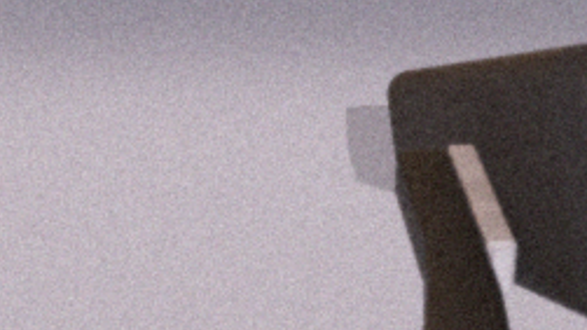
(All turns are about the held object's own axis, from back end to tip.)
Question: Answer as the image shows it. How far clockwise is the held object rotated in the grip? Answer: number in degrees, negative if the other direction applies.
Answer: -6
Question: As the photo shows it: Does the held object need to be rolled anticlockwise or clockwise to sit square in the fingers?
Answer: clockwise
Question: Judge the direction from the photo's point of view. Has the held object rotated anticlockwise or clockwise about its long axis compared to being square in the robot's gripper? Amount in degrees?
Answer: anticlockwise, 6°
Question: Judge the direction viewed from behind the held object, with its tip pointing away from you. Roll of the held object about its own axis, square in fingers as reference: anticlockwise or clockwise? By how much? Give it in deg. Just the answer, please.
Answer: anticlockwise, 6°
